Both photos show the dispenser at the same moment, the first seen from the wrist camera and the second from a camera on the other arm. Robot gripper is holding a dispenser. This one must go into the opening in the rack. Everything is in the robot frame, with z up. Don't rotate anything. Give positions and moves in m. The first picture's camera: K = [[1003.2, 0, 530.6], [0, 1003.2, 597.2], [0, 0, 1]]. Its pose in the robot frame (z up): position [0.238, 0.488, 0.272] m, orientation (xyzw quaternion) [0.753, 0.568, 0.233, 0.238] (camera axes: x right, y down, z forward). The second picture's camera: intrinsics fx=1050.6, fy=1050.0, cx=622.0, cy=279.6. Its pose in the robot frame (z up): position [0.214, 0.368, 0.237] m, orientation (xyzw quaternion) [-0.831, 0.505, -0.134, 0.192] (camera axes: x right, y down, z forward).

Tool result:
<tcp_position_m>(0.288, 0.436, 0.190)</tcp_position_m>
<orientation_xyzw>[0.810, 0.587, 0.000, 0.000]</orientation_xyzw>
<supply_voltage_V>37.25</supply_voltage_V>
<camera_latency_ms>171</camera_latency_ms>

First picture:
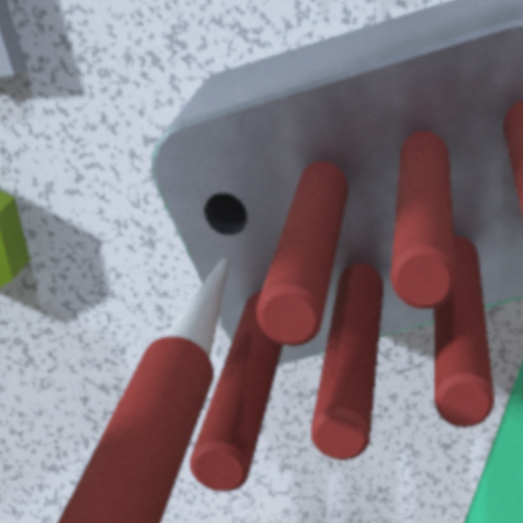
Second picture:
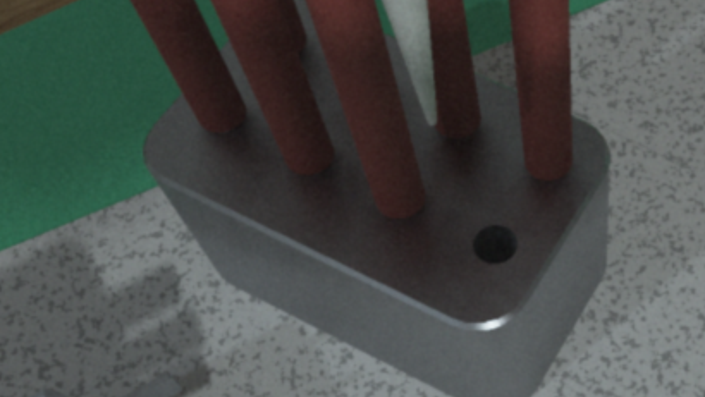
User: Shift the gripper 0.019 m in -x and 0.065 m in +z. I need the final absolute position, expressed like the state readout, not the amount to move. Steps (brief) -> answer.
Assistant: Now at (0.288, 0.436, 0.190)
Move by (-0.019, 0.000, 0.065)
x: 0.288 - 0.019 = 0.269
y: 0.436 + 0.000 = 0.436
z: 0.190 + 0.065 = 0.255
Final answer: (0.269, 0.436, 0.255)
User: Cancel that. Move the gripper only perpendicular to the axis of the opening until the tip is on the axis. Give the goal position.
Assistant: (0.290, 0.429, 0.190)
